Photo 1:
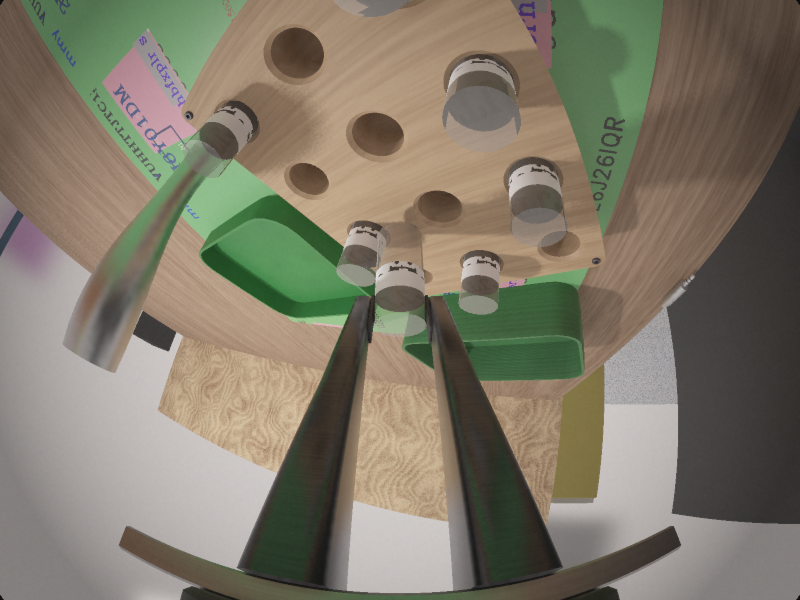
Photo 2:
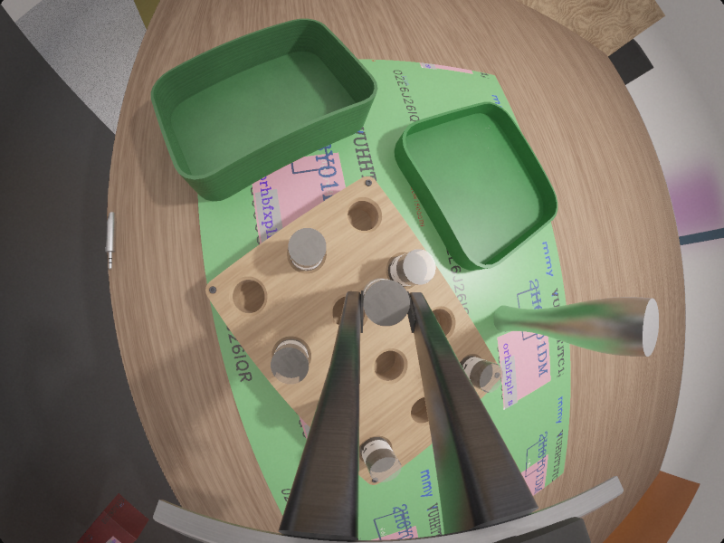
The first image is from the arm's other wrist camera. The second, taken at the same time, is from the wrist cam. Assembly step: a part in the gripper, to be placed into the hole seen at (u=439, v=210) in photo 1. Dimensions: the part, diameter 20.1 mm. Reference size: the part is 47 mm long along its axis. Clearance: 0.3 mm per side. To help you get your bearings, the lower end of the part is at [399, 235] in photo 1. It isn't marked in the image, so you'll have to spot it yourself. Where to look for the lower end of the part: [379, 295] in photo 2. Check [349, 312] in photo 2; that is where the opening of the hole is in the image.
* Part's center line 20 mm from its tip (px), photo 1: [399, 269]
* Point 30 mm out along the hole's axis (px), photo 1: [429, 263]
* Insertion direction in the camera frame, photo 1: [0.20, -0.87, 0.45]
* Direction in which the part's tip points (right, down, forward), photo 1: [0.00, -0.85, 0.53]
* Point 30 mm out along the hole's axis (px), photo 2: [358, 316]
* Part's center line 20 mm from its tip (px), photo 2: [381, 297]
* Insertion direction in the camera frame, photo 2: [-0.21, 0.09, 0.97]
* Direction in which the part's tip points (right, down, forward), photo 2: [-0.01, 0.01, 1.00]
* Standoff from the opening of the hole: 9.6 mm
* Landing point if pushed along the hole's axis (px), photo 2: [375, 295]
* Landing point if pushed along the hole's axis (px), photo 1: [403, 220]

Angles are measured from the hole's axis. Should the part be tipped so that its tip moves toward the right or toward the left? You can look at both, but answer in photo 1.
Its tip should move toward the right.

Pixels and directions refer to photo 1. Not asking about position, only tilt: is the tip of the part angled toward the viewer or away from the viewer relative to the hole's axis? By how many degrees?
5.9° away

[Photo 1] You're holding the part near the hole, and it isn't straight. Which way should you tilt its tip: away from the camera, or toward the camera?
toward

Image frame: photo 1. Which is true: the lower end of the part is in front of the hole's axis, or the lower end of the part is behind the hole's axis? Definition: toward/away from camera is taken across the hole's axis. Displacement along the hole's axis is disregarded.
Behind

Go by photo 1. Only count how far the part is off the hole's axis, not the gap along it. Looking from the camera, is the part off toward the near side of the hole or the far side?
Far side

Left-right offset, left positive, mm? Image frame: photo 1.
15.1 mm

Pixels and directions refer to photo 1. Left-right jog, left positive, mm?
-15.1 mm
